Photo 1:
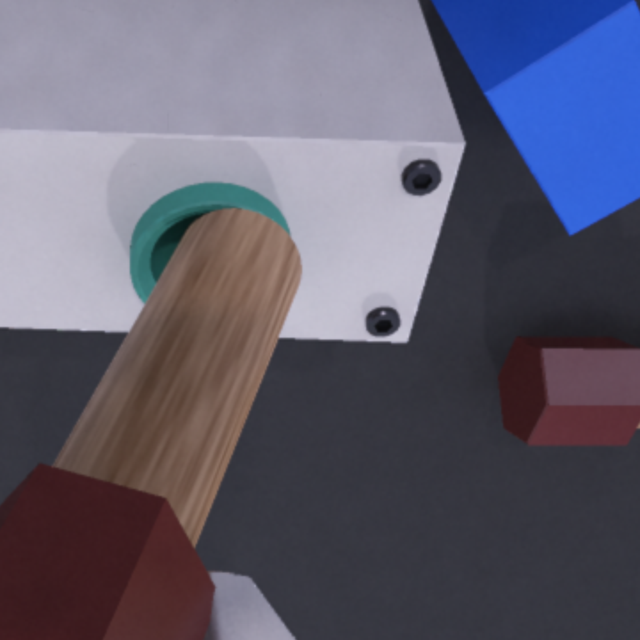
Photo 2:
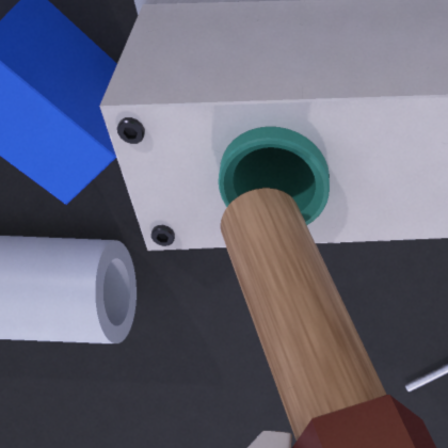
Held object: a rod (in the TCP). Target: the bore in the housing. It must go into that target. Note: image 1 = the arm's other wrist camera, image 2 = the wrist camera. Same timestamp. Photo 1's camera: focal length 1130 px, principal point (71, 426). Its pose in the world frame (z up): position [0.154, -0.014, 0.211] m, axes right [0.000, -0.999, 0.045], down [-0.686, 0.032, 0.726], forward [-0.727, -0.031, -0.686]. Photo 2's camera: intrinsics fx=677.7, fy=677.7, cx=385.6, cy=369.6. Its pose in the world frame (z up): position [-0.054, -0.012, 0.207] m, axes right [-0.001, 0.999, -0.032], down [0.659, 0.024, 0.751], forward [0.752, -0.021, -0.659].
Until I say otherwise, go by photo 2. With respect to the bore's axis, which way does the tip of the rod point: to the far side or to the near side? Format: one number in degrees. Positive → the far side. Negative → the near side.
-2
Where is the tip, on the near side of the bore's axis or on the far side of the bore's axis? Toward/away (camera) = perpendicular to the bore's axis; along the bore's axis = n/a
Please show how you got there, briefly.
Photo 2: tip at (258, 216), bore at (274, 189)
Photo 1: tip at (242, 258), bore at (211, 270)
Let g be the gap along the axis, d the offset away from photo 2's camera, and s the offset to the right in photo 2
s ≈ -3.2 mm
In photo 2 it looks 6.9 mm out along the axis: 0.56 g + 0.83 d + 0.01 s = 6.9
In photo 1 it looks -1.6 mm out along the axis: 0.63 g - 0.74 d - 0.25 s = -1.6
Solving: g = 3.3 mm, d = 6.1 mm
Answer: far side
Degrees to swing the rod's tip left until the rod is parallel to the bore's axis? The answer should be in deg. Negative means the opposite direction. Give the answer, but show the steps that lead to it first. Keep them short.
Tip at (258, 216)
50 mm back along its center line: (324, 374)
If it were straight, that would be at (244, 373)
The difference has a component of 80.3 px right
At about 5.13 px/mm, that's 80.3 / 5.13 = 15.7 mm
Its back end leans asin(15.7 / 50) = 18° that way, so its tip points left
Answer: -18
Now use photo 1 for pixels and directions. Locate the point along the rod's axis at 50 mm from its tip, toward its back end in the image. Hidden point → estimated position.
(143, 463)
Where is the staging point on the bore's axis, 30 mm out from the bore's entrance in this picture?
(217, 402)
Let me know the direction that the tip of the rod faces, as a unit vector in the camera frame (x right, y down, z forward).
[0.35, -0.62, 0.70]
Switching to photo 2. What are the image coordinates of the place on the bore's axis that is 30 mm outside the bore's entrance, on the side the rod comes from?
(268, 271)
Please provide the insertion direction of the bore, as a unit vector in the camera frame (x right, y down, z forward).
[-0.07, -0.75, 0.66]
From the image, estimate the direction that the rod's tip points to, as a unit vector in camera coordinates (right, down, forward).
[-0.37, -0.76, 0.54]
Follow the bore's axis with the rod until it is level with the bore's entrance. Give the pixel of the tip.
(259, 208)
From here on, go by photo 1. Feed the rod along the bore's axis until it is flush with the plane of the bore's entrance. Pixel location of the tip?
(241, 244)
